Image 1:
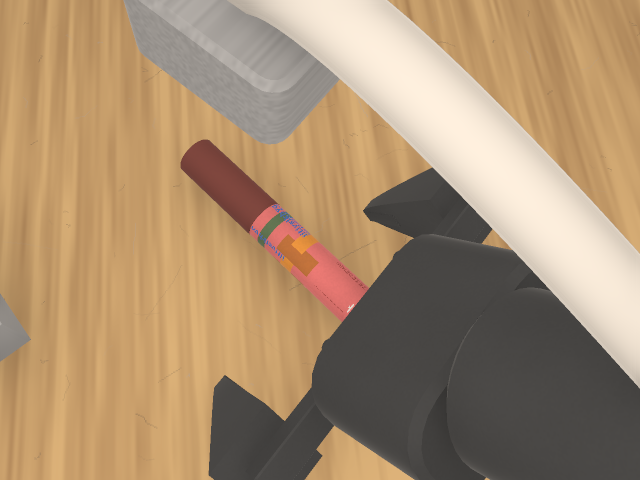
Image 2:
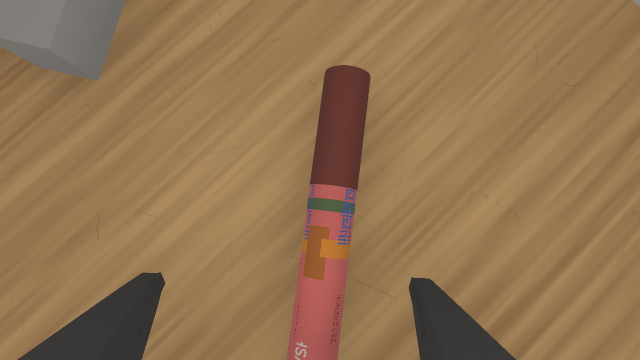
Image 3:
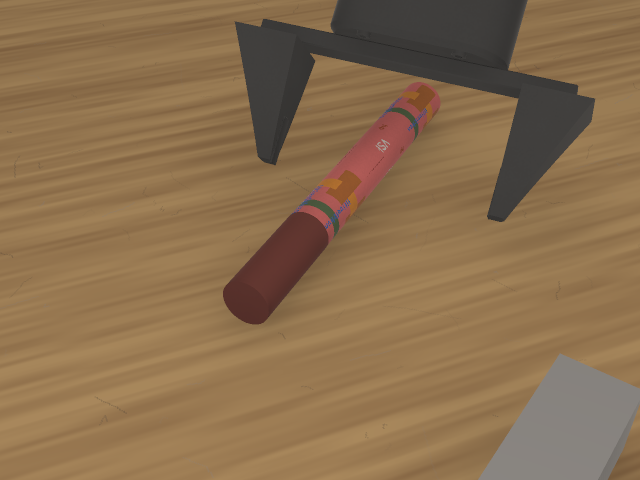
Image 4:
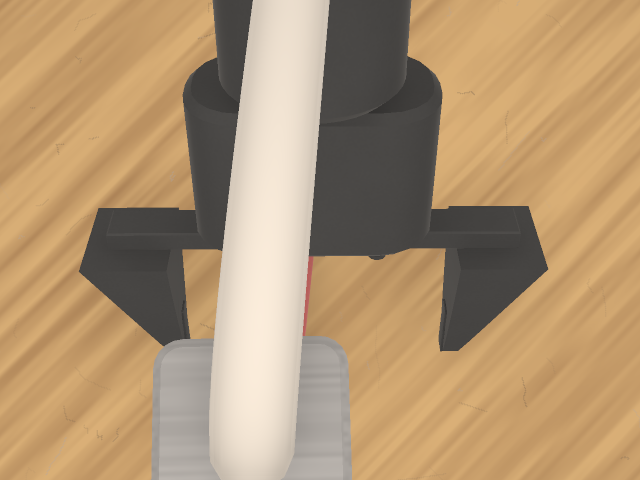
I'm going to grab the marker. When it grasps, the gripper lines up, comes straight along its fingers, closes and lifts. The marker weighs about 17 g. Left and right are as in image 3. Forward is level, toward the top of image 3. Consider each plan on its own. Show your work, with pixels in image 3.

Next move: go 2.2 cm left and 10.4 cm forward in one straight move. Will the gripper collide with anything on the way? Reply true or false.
Path of the gripper's tip: [377, 190] to [316, 47]
Height above the table: 1.0 cm to 1.0 cm
After 6.7 cm, a finger hits the marker at [433, 110].
Answer: true

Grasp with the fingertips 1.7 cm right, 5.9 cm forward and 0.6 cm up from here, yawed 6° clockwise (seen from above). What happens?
Open fingertips: [325, 65] and [509, 118]
Their height above the table: 1.6 cm
Way in: clear.
The fingers overlap it by 0.3 cm from their tips.
They meet a corner or a slope.
That's too steep for friction to hold.
Answer: It slips out as the fingers close.

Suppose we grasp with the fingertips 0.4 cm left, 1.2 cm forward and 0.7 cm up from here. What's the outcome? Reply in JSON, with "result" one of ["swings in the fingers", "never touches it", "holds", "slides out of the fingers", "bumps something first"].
Open fingertips: [262, 128] and [472, 180]
Their height above the table: 1.7 cm
Way in: clear.
The fingers overlap it by 0.1 cm from their tips.
They meet a corner or a slope.
That's too steep for friction to hold.
Answer: {"result": "slides out of the fingers"}

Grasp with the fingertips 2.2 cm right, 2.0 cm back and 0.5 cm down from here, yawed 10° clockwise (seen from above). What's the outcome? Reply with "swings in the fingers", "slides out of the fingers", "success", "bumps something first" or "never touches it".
Open fingertips: [341, 198] and [552, 280]
Their height above the table: 0.5 cm
Way in: a finger hits the marker at [360, 155].
Answer: bumps something first
